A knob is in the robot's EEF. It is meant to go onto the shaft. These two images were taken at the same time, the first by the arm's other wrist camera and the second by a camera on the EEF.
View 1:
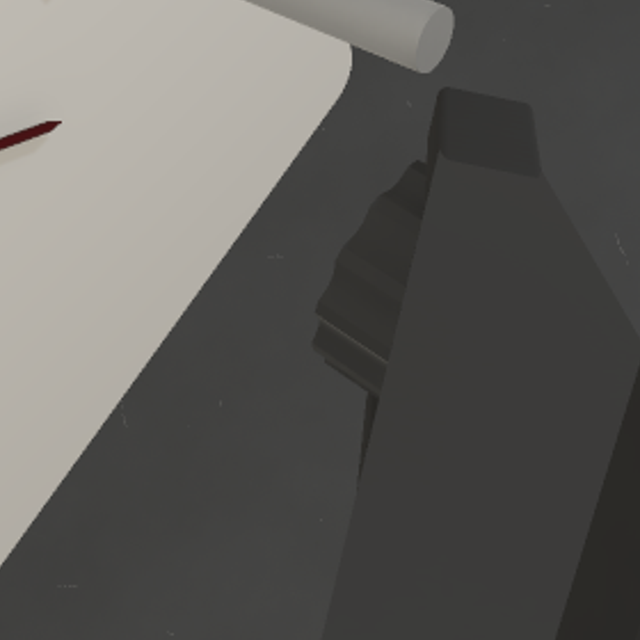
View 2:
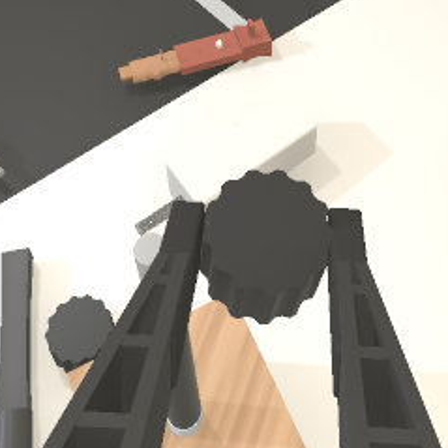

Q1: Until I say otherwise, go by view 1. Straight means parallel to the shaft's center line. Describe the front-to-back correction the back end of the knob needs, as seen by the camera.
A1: Leaning toward the camera
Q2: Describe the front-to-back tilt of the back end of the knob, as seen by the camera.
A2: Leaning away from the camera
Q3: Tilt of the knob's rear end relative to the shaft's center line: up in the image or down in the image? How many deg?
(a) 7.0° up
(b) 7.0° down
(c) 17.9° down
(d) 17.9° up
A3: b
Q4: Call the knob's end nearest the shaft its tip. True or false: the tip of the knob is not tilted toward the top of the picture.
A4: False
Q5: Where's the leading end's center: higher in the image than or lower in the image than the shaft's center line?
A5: Lower
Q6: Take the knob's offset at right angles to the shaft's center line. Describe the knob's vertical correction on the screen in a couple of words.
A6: Move it up
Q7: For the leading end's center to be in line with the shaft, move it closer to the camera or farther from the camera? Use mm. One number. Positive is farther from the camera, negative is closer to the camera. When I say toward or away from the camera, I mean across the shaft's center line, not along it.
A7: -8
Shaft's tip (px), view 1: (434, 40)
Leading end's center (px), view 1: (391, 256)
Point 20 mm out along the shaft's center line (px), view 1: (609, 109)
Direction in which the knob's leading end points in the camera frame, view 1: [-0.82, -0.46, 0.34]
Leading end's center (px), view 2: (260, 259)
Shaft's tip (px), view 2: (150, 248)
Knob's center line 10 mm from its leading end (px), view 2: (266, 238)
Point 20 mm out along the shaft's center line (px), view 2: (140, 201)
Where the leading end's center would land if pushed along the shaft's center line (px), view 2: (260, 263)
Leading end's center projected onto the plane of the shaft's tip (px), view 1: (377, 250)
